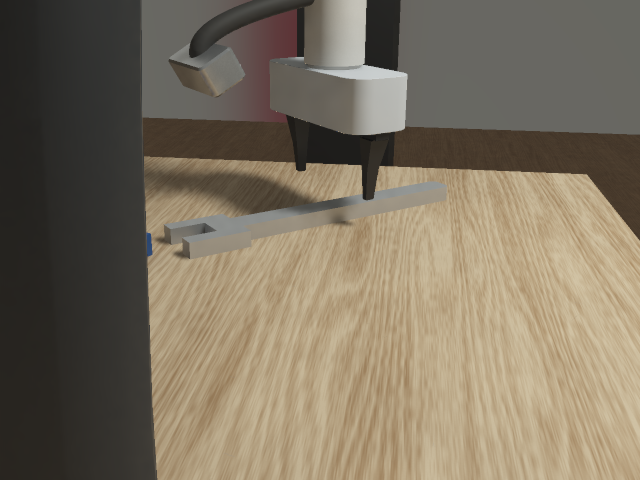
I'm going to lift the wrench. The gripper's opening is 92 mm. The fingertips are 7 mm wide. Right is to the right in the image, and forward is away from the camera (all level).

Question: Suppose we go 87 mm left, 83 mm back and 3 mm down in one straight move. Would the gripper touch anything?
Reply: No.
